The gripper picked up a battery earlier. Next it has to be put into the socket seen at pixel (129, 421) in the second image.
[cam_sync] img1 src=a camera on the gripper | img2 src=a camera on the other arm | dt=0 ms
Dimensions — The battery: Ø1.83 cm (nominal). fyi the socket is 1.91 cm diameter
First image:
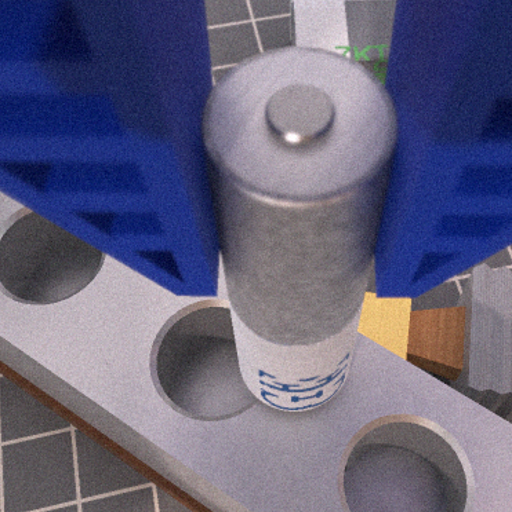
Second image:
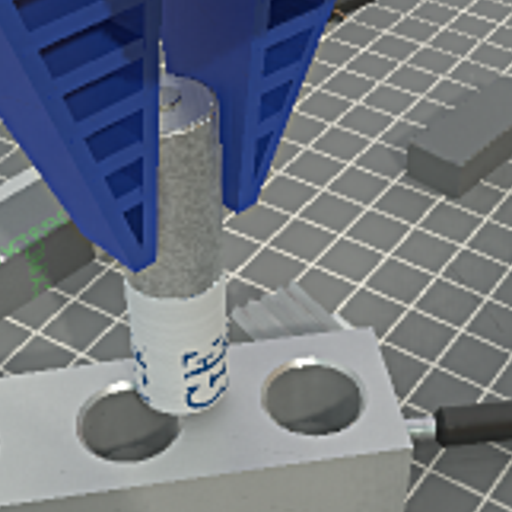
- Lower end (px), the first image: x=294, y=357
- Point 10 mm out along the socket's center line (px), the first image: x=208, y=335
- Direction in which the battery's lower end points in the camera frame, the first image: [-0.01, 0.50, 0.86]
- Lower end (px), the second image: x=182, y=381
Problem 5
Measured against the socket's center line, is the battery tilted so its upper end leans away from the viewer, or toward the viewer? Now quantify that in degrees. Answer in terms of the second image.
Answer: 0.0°
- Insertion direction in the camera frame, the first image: [-0.01, 0.50, 0.86]
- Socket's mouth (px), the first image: x=213, y=357
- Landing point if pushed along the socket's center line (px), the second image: x=183, y=387
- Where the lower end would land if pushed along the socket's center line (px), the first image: x=294, y=360
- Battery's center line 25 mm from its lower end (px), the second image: x=175, y=286
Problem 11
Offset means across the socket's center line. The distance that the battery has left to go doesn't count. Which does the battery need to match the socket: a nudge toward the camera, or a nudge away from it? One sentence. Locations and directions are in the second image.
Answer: It needs a nudge toward the camera.
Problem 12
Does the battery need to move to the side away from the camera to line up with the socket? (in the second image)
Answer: No
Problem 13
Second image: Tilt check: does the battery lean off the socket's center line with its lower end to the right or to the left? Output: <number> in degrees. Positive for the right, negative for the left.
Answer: 0.0
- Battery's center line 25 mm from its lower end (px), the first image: x=295, y=295
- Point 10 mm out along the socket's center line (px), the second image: x=124, y=385
